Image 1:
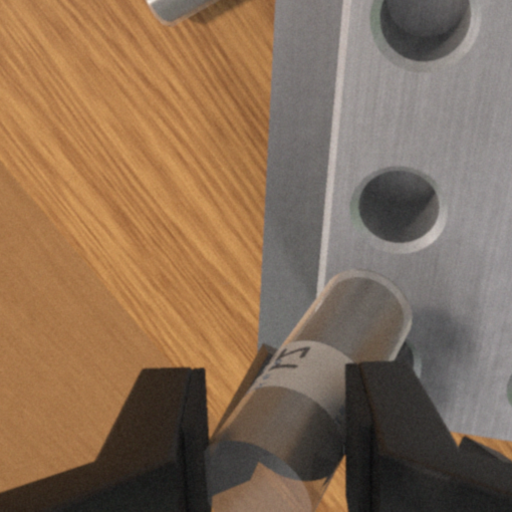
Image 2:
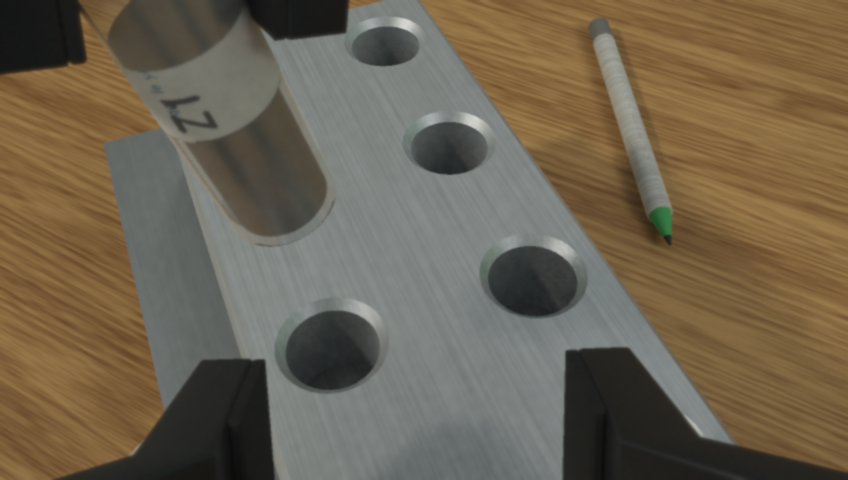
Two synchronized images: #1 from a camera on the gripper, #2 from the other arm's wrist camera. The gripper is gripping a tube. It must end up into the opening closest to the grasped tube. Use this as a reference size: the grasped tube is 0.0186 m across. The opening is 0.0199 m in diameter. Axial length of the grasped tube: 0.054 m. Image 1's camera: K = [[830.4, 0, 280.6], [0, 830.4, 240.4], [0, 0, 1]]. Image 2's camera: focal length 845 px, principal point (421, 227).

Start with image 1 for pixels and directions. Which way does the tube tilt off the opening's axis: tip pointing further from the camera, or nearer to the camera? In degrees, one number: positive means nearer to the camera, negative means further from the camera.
+1

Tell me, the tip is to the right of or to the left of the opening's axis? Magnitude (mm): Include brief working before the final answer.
Tip at (367, 307), opening at (398, 211)
Gap along the axis ≈ 44.5 mm
Pushed straight in, it lands at (383, 210)
Its miss has a component of 14.9 px to the left
Scale that way ≈ 4.11 px/mm
Offset = 14.9 / 4.11 = 3.6 mm
Final answer: 3.6 mm left

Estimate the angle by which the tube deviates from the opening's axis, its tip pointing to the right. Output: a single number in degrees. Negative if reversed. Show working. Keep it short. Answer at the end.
Tip at (367, 307)
50 mm back along its center line: (263, 474)
If it were straight, that would be at (338, 490)
The difference has a component of 77.0 px to the left
At about 6.73 px/mm, that's 77.0 / 6.73 = 11.4 mm
Its tail end leans asin(11.4 / 50) = 13° that way, so its tip points to the right
Final answer: +13
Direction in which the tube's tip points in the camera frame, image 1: [0.40, -0.44, 0.81]
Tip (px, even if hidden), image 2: (285, 203)
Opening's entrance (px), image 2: (331, 343)
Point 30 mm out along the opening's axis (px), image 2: (315, 250)
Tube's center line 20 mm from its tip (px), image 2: (237, 124)
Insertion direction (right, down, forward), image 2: [0.02, 0.66, 0.75]
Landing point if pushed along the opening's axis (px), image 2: (315, 350)

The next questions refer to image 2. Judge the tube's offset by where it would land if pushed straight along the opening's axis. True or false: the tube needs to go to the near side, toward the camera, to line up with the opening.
False
